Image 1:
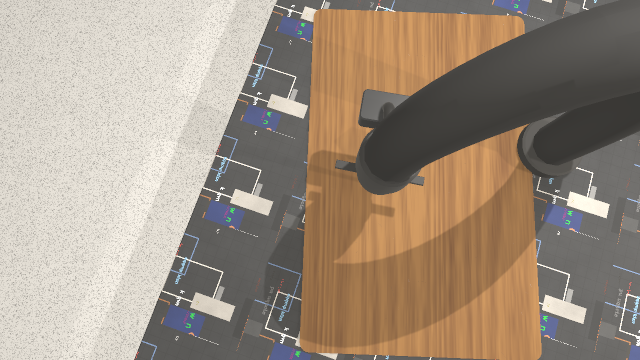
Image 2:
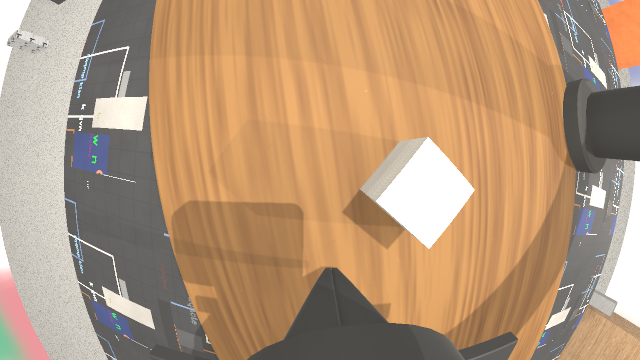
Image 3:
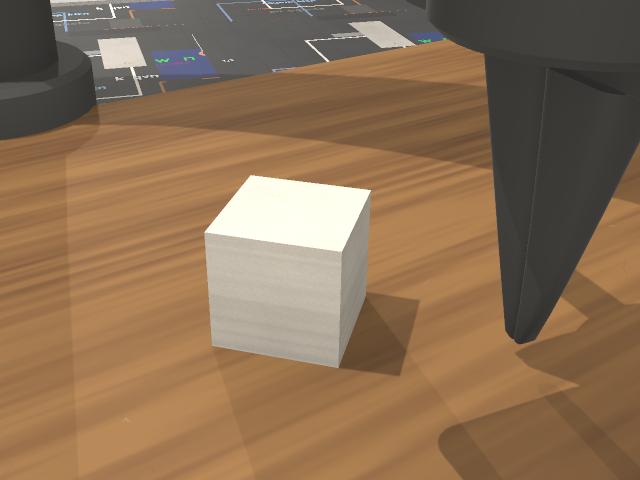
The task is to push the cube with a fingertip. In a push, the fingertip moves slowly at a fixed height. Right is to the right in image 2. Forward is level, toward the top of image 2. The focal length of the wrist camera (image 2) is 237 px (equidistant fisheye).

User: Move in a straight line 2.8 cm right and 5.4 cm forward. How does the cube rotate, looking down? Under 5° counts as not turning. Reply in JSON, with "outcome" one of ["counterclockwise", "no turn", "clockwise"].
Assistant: {"outcome": "clockwise"}
